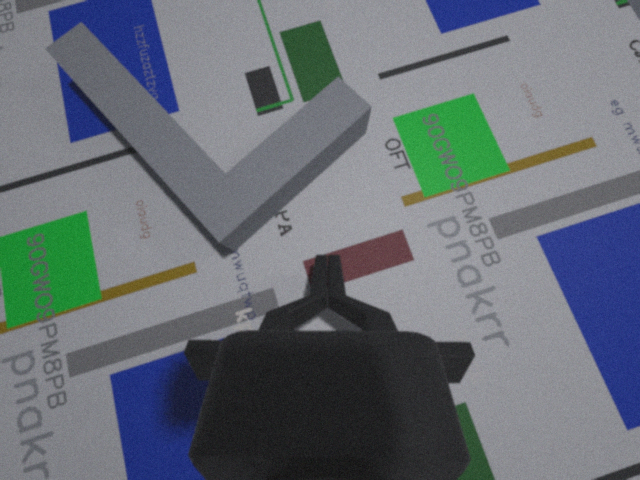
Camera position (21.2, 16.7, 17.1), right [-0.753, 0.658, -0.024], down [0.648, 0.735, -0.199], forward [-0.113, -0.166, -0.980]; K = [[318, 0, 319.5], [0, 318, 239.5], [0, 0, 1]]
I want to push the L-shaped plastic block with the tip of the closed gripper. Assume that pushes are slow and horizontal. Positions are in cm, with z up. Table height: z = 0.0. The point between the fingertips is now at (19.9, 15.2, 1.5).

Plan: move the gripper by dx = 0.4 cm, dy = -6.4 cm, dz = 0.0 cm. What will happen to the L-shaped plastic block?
It slides along with almost no turn.
